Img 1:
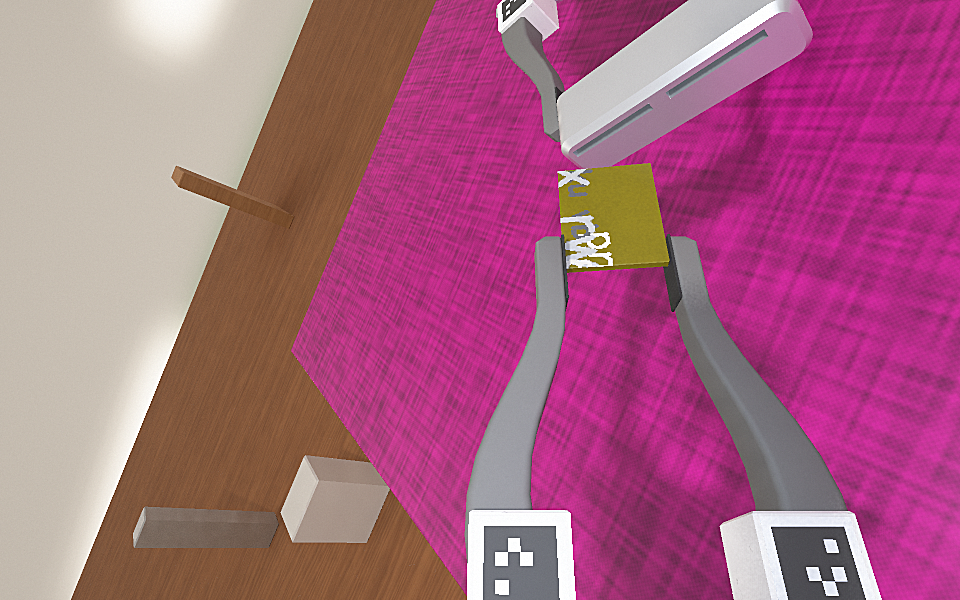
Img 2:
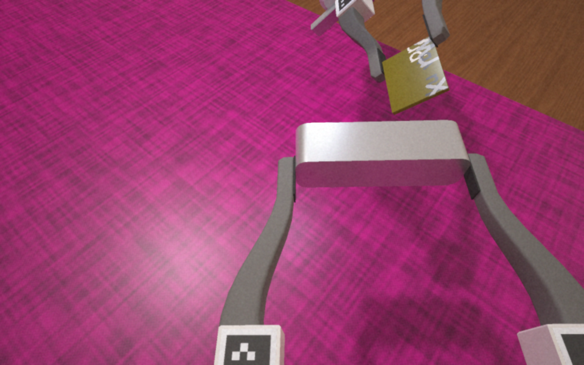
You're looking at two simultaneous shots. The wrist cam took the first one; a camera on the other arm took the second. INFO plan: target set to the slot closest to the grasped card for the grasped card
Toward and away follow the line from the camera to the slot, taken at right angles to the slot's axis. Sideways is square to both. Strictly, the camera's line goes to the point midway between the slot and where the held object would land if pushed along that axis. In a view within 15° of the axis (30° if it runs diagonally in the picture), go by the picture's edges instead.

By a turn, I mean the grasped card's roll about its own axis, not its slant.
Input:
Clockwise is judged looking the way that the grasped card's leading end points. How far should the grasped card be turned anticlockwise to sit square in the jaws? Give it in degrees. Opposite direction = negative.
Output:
-8
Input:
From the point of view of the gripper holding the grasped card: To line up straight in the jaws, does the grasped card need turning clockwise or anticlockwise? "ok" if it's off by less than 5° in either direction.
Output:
Clockwise
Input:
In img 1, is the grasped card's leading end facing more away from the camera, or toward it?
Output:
Away
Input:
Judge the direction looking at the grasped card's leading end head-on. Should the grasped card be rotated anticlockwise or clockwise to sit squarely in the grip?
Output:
Anticlockwise
